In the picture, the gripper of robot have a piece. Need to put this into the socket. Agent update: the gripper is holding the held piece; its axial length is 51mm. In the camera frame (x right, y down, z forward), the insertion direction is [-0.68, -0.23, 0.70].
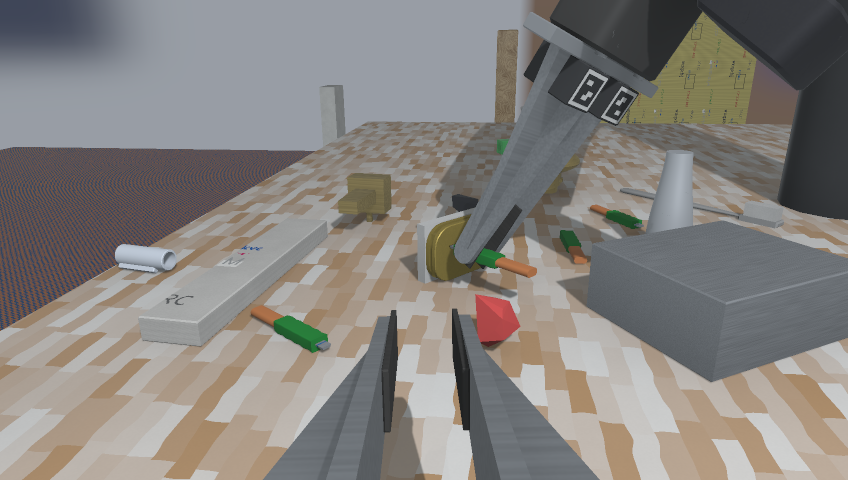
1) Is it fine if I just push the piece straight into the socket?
Yes. It's lined up and straight, so slide it straight in.
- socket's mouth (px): [452, 246]
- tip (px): [452, 246]
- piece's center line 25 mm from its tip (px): [489, 258]
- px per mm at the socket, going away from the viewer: 1.3
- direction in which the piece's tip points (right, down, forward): [-0.68, -0.23, 0.70]
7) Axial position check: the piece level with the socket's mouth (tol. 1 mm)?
yes
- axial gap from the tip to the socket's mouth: 0.2 mm
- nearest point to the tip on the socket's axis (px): [452, 246]
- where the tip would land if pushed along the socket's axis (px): [452, 246]
